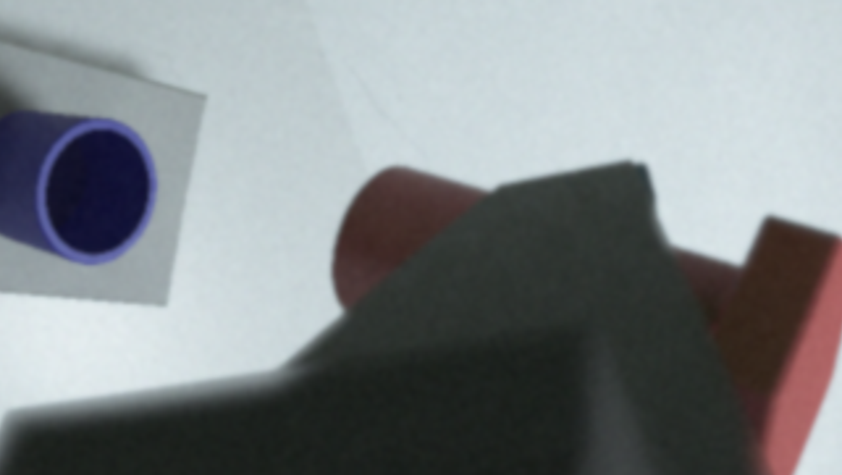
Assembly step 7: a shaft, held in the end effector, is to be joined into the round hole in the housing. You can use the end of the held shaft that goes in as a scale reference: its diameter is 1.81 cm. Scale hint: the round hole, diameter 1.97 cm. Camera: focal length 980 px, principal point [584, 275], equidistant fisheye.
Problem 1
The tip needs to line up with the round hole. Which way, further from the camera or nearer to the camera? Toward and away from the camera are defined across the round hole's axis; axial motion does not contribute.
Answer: Nearer
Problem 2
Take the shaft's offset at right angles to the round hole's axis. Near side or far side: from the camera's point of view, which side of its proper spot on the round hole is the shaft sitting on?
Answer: Far side
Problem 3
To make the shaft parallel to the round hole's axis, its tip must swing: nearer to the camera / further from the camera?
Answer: Further
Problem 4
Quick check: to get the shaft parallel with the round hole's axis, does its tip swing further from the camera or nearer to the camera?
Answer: Further
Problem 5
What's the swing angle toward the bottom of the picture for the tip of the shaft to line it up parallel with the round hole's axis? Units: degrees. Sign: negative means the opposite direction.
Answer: 5.8
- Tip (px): [383, 243]
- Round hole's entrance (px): [99, 192]
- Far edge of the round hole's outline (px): [148, 202]
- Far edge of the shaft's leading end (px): [424, 251]
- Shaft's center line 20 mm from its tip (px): [537, 296]
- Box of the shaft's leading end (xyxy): [330, 164, 430, 320]
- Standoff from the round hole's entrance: 60.0 mm
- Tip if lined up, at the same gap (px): [376, 253]
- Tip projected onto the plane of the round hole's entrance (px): [105, 185]
